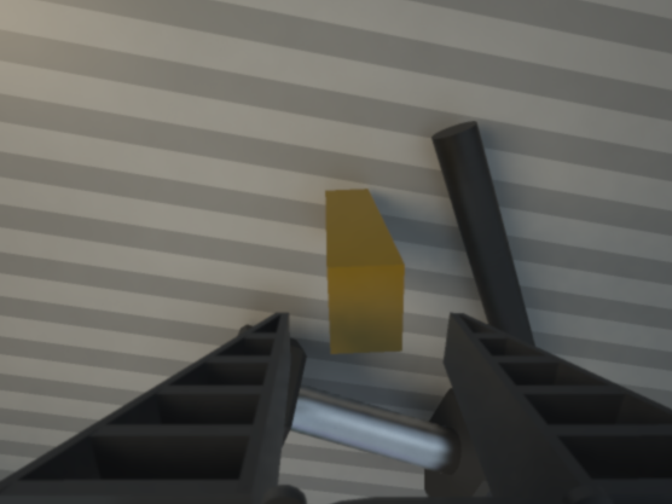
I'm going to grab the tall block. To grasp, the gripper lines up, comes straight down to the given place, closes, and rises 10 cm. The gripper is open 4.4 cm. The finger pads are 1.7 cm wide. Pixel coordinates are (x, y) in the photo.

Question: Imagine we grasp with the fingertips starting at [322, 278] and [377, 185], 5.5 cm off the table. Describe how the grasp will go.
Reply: A finger hits the tall block on the way in.
